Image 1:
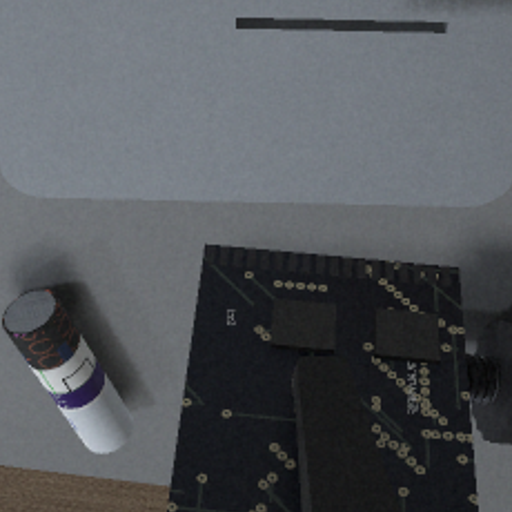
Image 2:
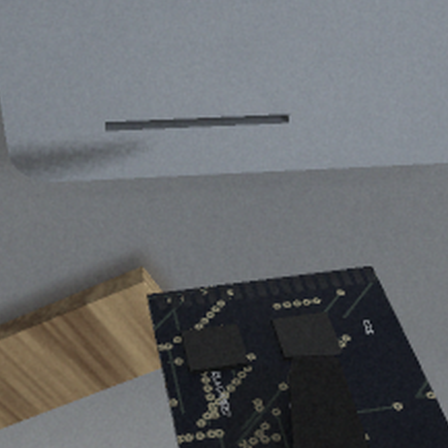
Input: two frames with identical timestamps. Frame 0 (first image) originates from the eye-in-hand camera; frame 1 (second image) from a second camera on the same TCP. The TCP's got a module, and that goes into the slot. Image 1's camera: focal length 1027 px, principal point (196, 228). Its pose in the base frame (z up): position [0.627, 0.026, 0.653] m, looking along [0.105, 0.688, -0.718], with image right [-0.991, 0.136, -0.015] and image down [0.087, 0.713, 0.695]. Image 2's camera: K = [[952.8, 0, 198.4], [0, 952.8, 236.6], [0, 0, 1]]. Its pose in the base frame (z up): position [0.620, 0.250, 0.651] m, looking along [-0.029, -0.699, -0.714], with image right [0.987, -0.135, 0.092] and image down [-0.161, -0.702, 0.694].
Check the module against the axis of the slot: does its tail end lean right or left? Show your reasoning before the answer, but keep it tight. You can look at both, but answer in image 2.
Leading end at (260, 282)
10 mm back along its center line: (276, 326)
If it were straight, that would be at (269, 330)
The difference has a component of 6.8 px right
At about 6.54 px/mm, that's 6.8 / 6.54 = 1.0 mm
Its tail end leans asin(1.0 / 10) = 6° that way, so its leading end points left
=> Right

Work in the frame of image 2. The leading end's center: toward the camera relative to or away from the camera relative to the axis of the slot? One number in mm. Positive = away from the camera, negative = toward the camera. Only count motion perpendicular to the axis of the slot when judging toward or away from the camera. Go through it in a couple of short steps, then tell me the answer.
Image 2: leading end at (260, 282), slot at (197, 122)
Image 1: leading end at (330, 258), slot at (341, 25)
Let g be the gap along the axis, d the offset away from image 2's camera, and s the offset to the right in image 2
s ≈ 6.3 mm
In image 2 it looks 26.8 mm out along the axis: 0.61 g + 0.79 d - 0.02 s = 26.8
In image 1 it looks 32.8 mm out along the axis: 0.55 g - 0.83 d - 0.07 s = 32.8
Solving: g = 51.7 mm, d = -5.8 mm
=> -5.8

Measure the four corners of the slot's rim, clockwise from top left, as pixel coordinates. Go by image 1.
(236, 17), (448, 22), (446, 33), (235, 28)

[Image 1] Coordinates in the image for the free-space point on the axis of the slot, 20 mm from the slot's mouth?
(352, 92)

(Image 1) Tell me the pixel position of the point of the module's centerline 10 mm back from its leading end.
(328, 311)

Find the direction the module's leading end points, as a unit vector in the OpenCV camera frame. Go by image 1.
[0.11, -0.73, 0.67]

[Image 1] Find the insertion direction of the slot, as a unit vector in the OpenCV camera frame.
[0.02, -0.70, 0.72]

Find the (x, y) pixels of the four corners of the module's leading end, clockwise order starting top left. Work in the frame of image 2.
(146, 293), (371, 264), (370, 272), (147, 300)

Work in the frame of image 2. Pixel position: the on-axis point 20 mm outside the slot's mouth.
(207, 186)

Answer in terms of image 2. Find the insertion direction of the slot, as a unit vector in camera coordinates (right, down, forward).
[-0.09, -0.69, 0.71]

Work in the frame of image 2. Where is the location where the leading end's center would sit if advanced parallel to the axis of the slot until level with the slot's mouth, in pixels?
(225, 94)

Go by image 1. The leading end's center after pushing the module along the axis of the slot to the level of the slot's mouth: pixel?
(308, 56)
